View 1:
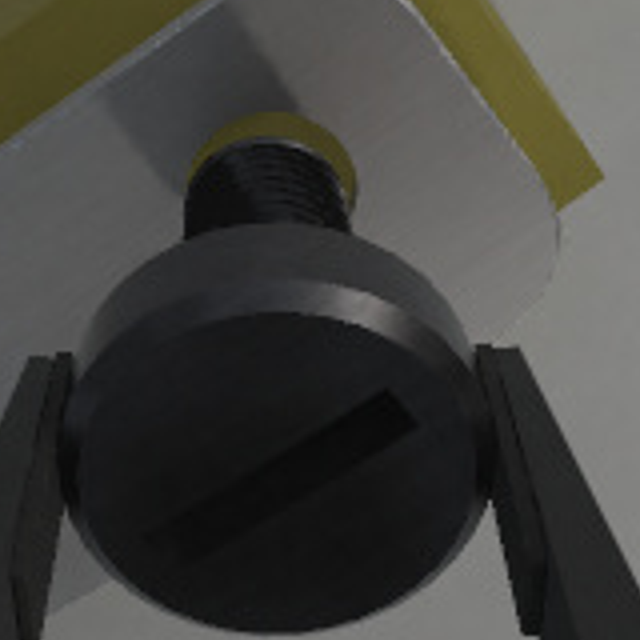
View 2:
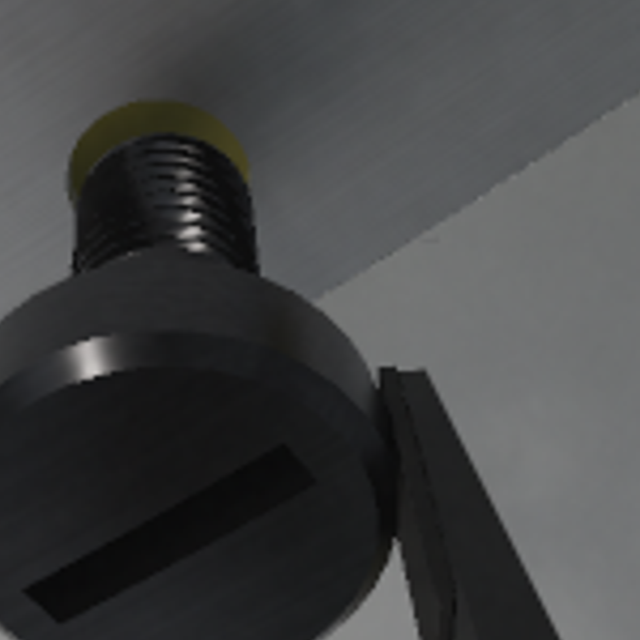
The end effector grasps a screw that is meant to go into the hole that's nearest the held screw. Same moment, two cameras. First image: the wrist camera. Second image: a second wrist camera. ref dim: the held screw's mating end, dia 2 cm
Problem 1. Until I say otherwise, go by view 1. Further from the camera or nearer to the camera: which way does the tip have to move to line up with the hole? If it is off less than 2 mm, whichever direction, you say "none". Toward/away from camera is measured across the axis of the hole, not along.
none

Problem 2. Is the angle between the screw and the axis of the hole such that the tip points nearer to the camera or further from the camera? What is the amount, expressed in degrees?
0 deg

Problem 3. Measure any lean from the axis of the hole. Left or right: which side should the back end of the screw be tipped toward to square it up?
Right
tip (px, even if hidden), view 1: x=266, y=208
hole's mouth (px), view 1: x=271, y=192
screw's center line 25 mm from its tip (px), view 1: x=270, y=304
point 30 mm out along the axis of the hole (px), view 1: x=284, y=304
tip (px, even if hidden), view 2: x=164, y=207
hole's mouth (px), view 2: x=158, y=183
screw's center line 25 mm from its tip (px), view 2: x=165, y=324
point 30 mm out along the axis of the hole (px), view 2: x=150, y=318
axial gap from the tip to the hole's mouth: 5.5 mm
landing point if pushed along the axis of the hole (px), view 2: x=166, y=185
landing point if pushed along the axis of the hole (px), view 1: x=264, y=190

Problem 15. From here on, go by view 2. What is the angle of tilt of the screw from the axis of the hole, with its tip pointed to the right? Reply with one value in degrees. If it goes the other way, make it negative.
-2

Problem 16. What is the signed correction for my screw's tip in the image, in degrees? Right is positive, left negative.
2°
